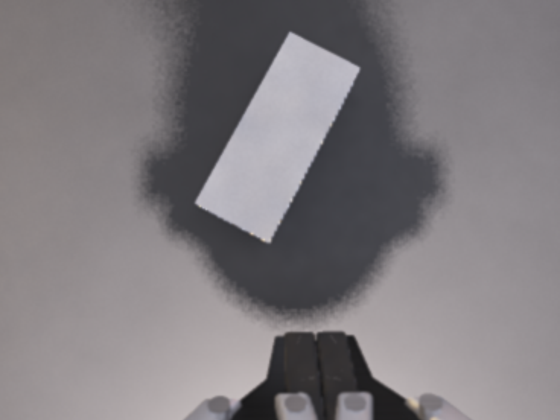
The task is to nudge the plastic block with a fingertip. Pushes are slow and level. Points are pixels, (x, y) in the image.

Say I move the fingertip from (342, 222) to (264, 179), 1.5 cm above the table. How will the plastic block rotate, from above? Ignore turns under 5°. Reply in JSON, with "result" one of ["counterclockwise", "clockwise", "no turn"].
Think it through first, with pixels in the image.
In the image, it goes mostly left.
The center of mass is at (279, 142).
The push's line passes below the center of mass.
Pushing left, below the center of mass, turns it clockwise.
Answer: {"result": "clockwise"}
